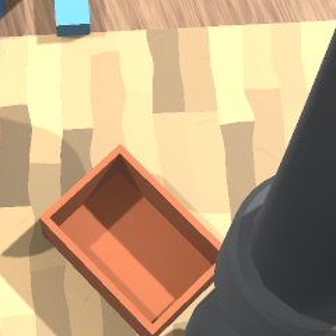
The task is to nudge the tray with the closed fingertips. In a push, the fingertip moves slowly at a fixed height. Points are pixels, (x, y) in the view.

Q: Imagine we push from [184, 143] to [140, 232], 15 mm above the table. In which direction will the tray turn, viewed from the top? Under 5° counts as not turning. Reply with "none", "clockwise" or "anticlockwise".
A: none
